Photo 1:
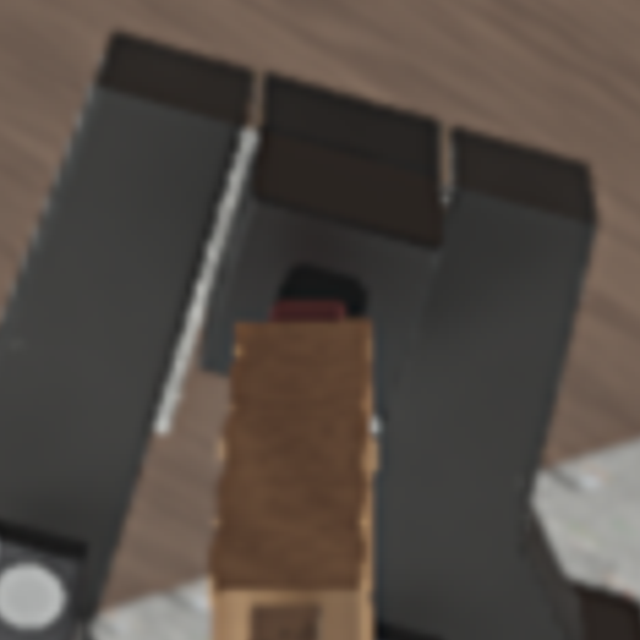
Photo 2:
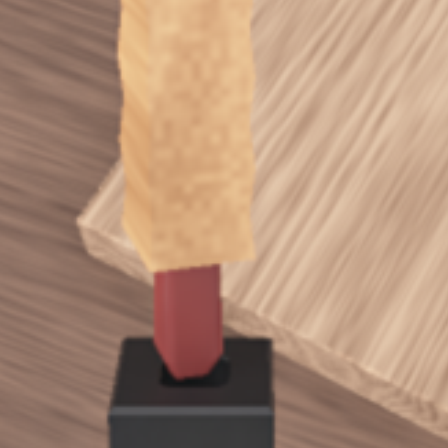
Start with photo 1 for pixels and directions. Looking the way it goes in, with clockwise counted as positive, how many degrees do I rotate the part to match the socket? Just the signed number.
+17
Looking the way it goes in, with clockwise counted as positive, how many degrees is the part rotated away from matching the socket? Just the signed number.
-17
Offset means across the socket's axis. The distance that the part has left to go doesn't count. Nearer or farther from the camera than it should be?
farther
